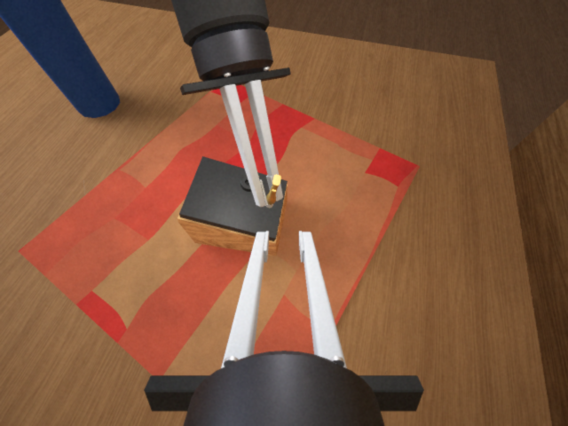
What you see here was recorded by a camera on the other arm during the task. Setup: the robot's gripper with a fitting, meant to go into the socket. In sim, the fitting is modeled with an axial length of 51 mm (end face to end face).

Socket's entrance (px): x=249, y=182
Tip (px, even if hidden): x=269, y=205
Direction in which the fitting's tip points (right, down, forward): [-0.18, 0.39, 0.90]
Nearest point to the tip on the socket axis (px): x=250, y=178
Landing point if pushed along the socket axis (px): x=267, y=208

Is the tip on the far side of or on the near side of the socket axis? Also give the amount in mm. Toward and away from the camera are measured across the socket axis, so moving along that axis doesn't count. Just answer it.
23 mm to the near side

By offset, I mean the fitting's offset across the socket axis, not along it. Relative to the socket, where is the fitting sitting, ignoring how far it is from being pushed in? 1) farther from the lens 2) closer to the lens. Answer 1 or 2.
2

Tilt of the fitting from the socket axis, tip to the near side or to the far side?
Far side
